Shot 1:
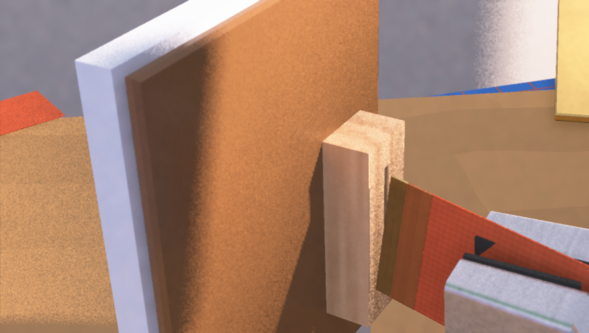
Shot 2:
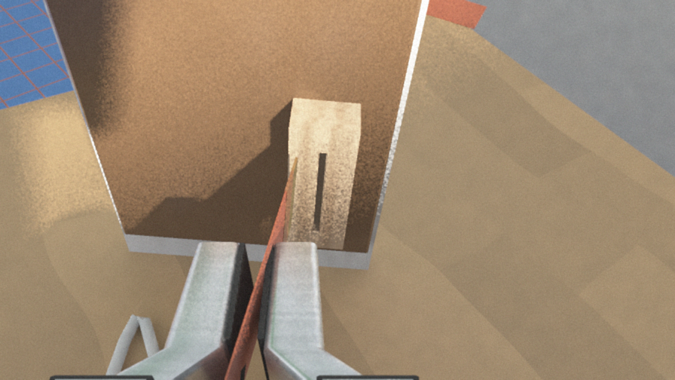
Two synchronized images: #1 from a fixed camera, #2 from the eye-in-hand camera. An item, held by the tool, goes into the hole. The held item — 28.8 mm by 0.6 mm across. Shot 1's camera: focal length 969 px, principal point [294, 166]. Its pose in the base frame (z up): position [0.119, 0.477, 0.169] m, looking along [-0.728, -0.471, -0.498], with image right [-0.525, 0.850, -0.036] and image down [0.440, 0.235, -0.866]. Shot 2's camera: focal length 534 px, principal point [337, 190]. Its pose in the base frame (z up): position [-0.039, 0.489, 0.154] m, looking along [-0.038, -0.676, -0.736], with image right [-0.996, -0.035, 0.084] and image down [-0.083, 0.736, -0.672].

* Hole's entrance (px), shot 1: [386, 226]
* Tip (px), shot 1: [383, 234]
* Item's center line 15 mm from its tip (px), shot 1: [444, 264]
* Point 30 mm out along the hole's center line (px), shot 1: [518, 265]
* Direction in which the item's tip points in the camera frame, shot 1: [-0.76, -0.37, 0.53]
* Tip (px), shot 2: [293, 194]
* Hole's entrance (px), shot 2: [319, 196]
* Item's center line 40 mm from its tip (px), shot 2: [246, 347]
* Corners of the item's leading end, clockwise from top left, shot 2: [295, 158], [298, 159], [291, 225], [289, 224]
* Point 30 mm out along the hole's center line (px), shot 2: [311, 298]
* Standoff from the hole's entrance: 3 mm
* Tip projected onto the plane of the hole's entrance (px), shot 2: [294, 186]
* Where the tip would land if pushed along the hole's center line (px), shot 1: [372, 230]

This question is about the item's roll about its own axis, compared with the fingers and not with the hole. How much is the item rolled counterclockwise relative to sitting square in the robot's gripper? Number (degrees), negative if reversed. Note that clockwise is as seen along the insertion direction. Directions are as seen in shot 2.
-7

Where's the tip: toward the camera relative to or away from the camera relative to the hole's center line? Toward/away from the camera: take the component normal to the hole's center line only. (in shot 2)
Toward

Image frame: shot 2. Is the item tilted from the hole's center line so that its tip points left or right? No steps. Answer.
Right

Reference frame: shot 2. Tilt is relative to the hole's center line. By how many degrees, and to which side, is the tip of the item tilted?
8° to the right

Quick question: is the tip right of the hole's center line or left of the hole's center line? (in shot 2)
Left

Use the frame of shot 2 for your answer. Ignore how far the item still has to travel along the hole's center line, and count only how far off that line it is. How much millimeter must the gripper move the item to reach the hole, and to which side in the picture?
7 mm to the right

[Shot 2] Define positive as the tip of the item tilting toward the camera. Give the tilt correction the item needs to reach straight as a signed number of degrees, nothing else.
-5

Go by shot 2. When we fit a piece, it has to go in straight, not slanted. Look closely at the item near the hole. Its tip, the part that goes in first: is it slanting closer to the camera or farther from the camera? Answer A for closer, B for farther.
A

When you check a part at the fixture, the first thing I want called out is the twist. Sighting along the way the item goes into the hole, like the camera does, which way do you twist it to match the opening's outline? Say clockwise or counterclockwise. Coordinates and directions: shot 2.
counterclockwise

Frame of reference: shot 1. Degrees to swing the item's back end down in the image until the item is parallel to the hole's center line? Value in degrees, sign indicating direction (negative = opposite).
-9
